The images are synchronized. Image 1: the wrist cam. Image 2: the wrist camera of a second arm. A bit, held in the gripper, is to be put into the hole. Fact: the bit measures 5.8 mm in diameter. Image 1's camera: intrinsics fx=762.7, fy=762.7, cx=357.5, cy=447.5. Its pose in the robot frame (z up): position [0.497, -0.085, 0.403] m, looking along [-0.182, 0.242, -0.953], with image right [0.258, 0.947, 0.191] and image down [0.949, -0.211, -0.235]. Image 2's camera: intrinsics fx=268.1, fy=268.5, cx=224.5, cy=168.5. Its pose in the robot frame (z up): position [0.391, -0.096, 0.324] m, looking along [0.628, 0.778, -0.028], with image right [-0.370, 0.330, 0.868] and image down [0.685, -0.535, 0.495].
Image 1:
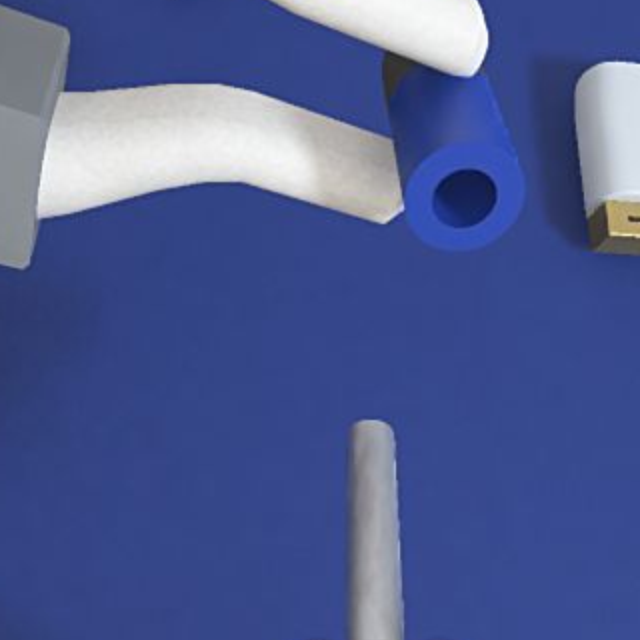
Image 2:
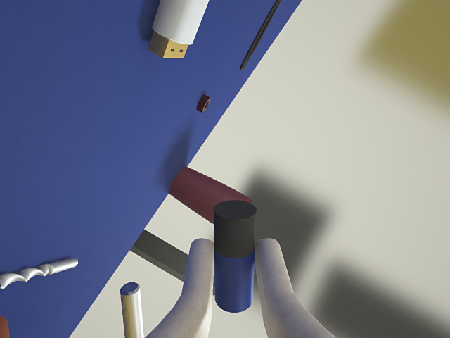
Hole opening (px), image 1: [464, 199]
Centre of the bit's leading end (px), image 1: [370, 432]
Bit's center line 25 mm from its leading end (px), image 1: [374, 616]
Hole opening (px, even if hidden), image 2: [233, 297]
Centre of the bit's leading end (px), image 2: [129, 287]
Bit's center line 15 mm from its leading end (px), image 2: [133, 326]
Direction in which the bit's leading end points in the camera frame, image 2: [0.02, -0.96, -0.27]
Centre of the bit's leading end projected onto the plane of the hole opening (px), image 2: [129, 286]
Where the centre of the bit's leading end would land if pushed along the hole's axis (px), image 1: [370, 431]
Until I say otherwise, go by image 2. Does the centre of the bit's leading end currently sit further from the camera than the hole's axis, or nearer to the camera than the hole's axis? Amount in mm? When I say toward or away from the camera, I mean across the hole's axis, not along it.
Further, 11 mm
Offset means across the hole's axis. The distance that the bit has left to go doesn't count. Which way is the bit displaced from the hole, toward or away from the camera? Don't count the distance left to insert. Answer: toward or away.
away
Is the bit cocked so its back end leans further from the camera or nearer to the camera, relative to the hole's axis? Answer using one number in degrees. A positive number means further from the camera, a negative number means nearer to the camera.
-2.2
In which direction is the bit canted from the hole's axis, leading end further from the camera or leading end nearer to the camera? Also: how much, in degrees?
Further, 2.2 degrees
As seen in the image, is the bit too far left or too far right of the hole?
Too far left
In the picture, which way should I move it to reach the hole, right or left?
right
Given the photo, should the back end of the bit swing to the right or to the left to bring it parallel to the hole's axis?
Right
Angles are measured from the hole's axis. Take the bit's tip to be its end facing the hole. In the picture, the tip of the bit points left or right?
right
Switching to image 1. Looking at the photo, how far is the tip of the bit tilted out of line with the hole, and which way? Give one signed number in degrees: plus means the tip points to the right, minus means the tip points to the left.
2.6°
